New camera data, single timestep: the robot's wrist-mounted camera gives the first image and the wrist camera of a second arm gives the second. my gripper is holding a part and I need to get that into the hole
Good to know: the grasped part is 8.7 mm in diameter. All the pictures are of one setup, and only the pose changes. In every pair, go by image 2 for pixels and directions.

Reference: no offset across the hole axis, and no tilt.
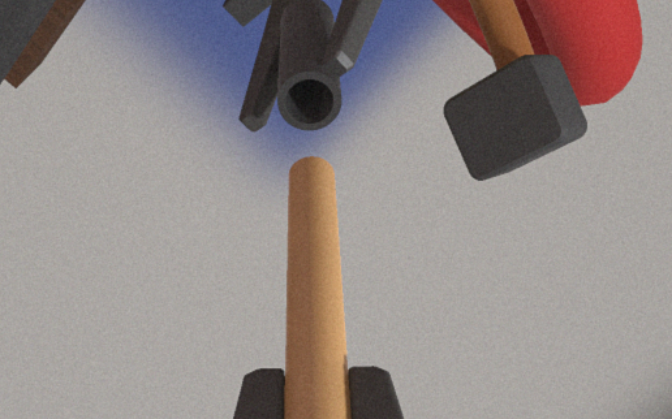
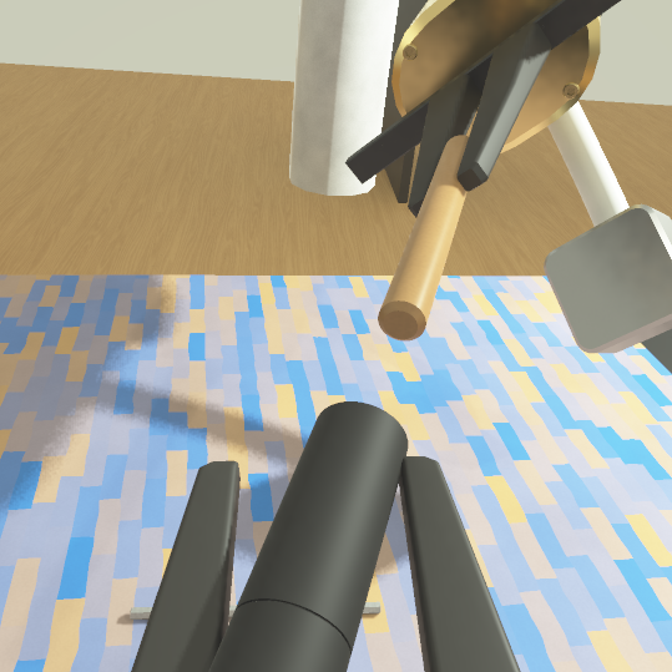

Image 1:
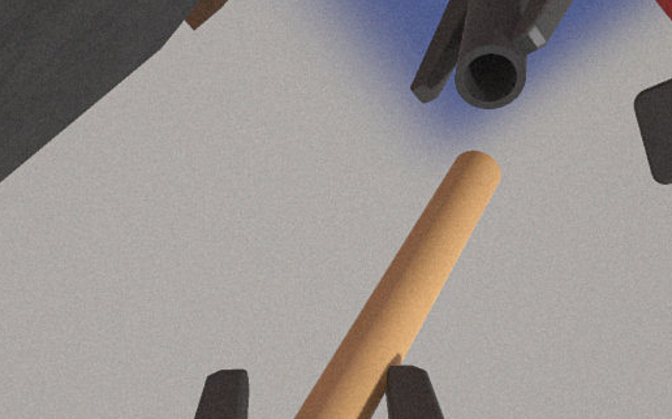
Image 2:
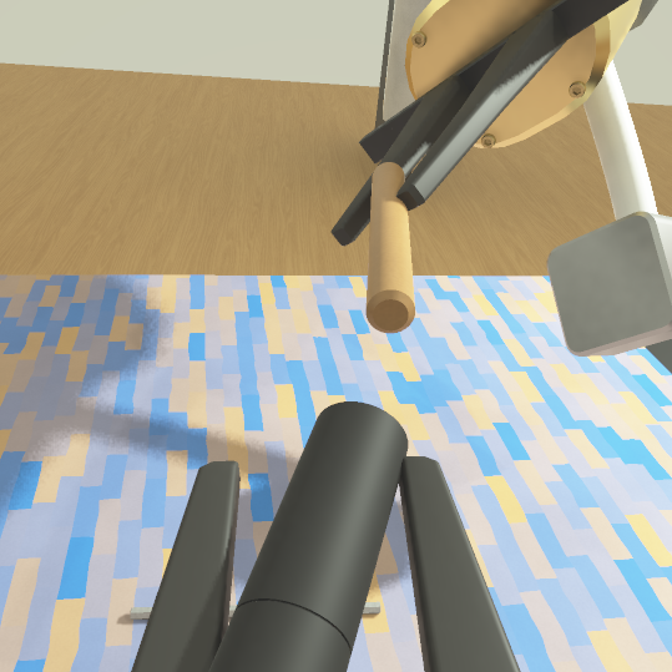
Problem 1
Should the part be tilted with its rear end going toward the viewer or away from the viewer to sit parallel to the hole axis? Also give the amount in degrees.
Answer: 10.2 degrees toward
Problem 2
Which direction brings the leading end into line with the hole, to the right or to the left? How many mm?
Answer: 2.2 mm right
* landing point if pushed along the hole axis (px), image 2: (349, 425)

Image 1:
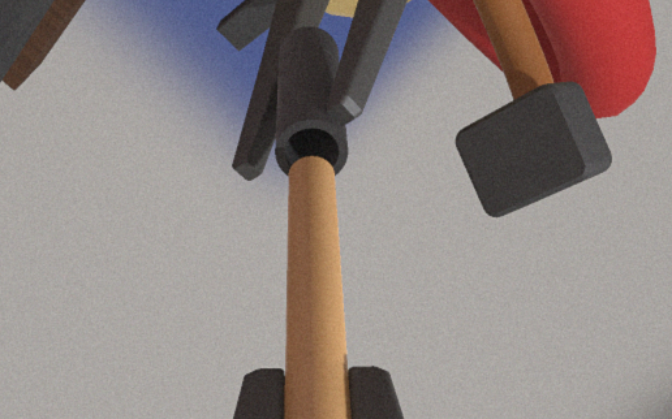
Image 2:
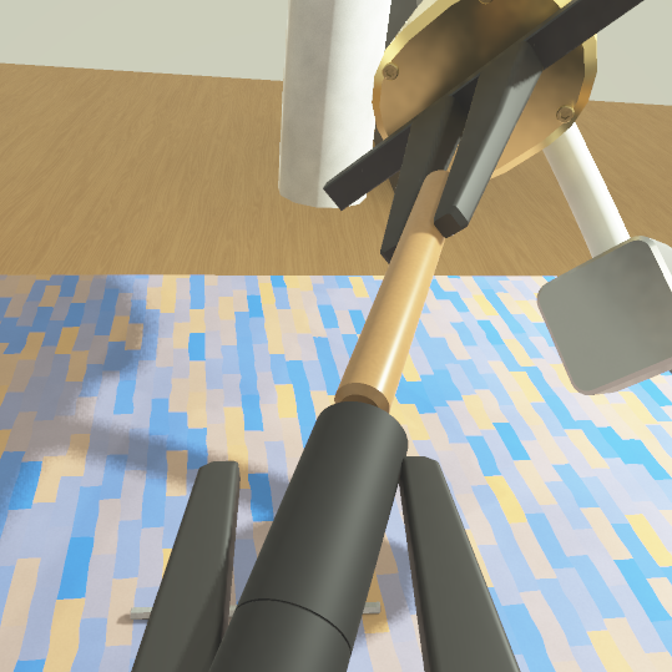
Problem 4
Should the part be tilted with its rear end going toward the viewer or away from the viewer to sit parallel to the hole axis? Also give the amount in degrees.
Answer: 0.0 degrees
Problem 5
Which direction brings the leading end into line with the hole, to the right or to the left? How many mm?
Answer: 1.5 mm right
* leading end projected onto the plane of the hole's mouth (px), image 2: (352, 429)

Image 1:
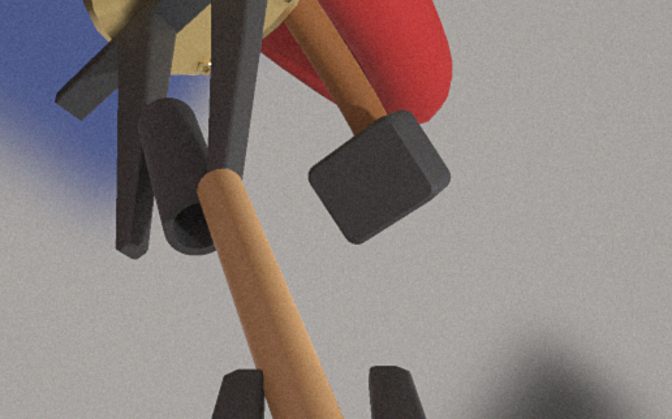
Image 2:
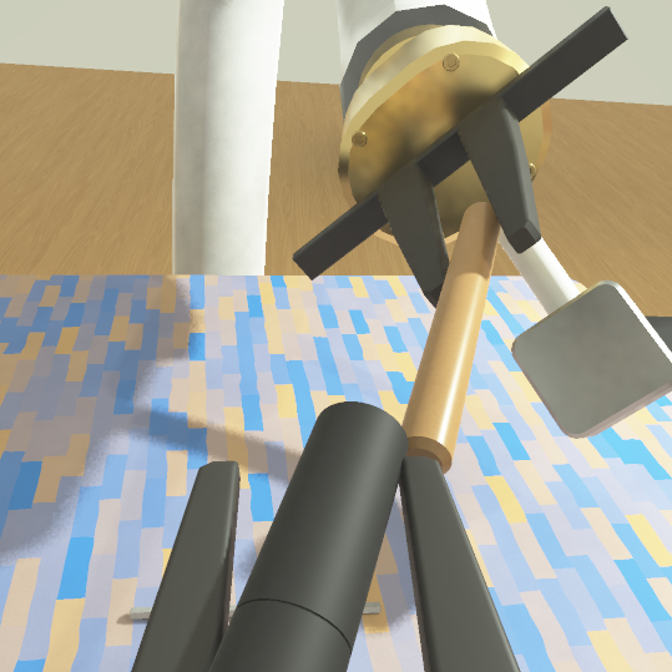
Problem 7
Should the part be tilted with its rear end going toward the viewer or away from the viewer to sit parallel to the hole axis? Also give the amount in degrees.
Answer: 0.0 degrees
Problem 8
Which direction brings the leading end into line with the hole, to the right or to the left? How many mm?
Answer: 9.5 mm left
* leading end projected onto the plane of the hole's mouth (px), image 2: (420, 465)
